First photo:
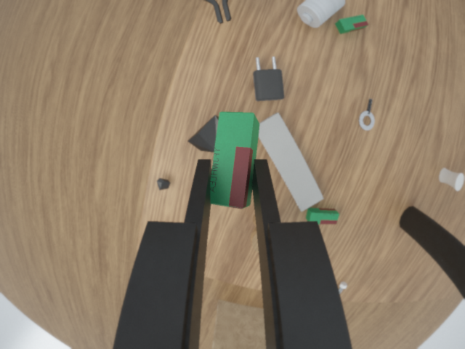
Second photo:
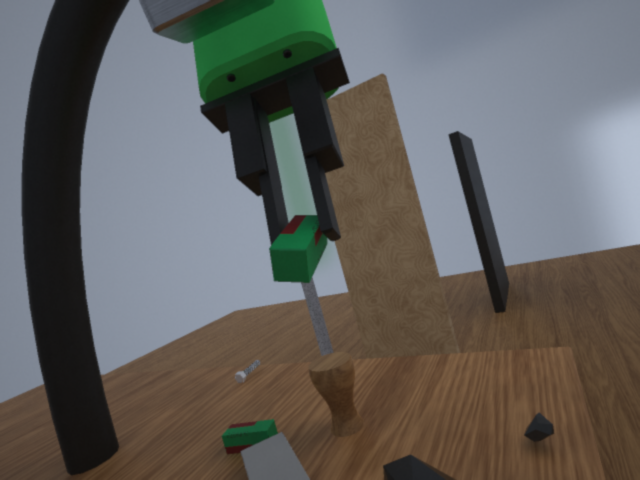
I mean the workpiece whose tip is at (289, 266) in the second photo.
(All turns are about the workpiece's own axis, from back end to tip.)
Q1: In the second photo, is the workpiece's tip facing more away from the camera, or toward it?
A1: toward
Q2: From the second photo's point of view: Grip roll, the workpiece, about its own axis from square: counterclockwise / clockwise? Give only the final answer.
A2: clockwise
